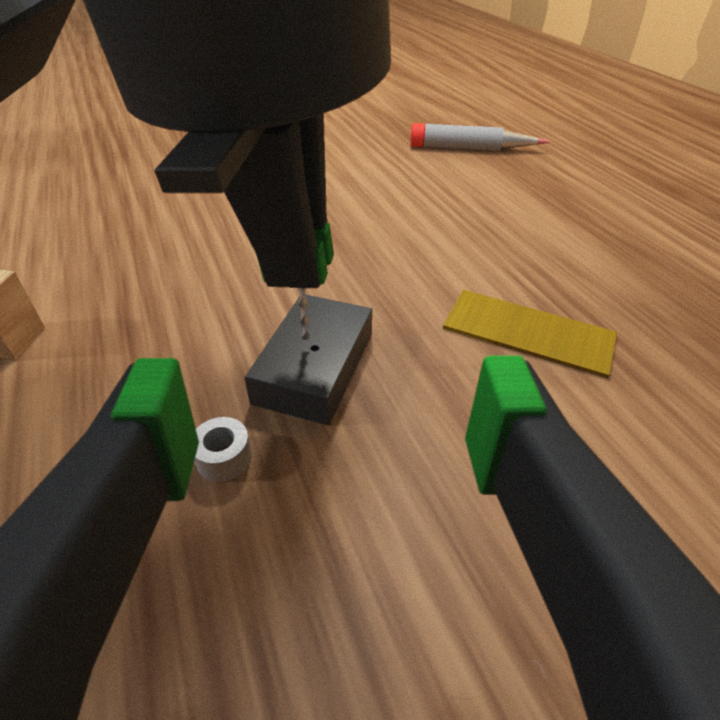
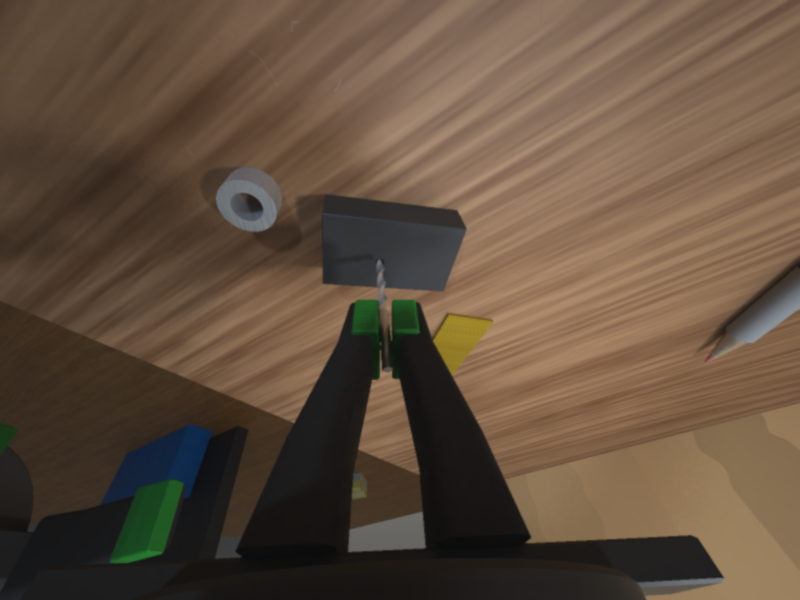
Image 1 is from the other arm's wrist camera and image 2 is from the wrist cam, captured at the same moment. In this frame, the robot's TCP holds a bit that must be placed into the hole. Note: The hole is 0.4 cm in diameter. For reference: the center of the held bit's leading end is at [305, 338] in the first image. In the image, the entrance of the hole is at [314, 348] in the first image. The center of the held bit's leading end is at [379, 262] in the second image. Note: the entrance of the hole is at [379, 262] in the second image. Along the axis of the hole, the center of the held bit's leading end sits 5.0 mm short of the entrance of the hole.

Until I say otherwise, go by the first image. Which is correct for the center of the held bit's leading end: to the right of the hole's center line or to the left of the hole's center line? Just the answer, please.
Left
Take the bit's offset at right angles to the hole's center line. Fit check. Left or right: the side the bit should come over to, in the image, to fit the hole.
Right
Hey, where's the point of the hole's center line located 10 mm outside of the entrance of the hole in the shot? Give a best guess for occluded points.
[313, 330]
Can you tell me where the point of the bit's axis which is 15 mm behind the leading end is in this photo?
[303, 310]
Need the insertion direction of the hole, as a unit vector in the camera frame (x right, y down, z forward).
[-0.01, 0.72, 0.69]
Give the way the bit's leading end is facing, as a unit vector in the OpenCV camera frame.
[-0.01, 0.72, 0.70]
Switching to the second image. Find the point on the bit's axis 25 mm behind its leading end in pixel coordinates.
[383, 304]
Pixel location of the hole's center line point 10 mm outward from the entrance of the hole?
[380, 276]
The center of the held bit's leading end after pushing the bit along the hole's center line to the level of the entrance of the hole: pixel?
[379, 255]
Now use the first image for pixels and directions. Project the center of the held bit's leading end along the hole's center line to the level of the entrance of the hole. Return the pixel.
[306, 347]
